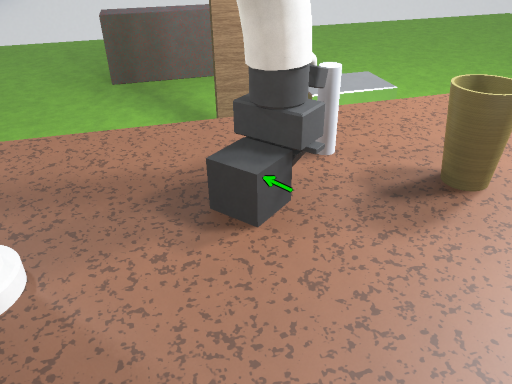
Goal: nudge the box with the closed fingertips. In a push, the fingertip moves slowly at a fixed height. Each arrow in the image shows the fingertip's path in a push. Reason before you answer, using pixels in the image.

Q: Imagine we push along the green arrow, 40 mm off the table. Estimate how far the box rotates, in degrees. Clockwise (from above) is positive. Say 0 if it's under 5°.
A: Center of mass: [250, 180]
Path: [290, 189] to [265, 177]
The line of the push goes through the center of mass.
That leaves almost no lever to turn it.
Answer: 0
